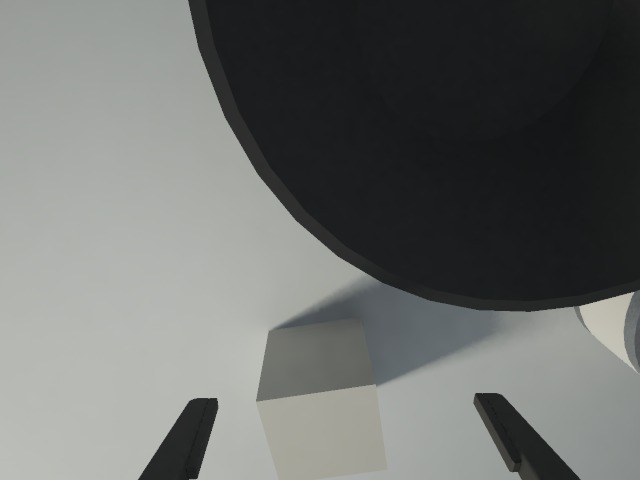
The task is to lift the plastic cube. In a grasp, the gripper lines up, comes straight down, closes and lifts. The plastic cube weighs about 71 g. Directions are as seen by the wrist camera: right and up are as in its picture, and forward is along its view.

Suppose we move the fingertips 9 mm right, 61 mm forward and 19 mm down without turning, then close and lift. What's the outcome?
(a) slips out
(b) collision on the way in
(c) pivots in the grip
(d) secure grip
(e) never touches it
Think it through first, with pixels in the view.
Open fingertips: [272, 386] and [438, 383]
Their height above the table: 9 mm
Way in: clear.
The fingers overlap it by 34 mm from their tips.
Width at the pads: 44 mm
Once gripped, the pads press on it about 10° from head-on.
Weight: about 71 g
Center of mass: [323, 394], 7 mm horizontally from the middle of where it's gripped
The pads can hold that.
Answer: d

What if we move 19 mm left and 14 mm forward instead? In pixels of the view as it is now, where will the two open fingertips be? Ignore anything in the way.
[172, 384] and [400, 380]

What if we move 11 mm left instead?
[181, 402] and [436, 397]

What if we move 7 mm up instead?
[218, 378] and [473, 374]

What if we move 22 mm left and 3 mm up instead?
[144, 392] and [400, 388]

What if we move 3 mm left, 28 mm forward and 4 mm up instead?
[229, 358] and [433, 355]

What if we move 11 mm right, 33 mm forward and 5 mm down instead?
[271, 376] and [467, 373]

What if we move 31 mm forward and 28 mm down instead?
[240, 441] and [440, 437]

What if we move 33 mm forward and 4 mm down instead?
[240, 375] and [437, 372]
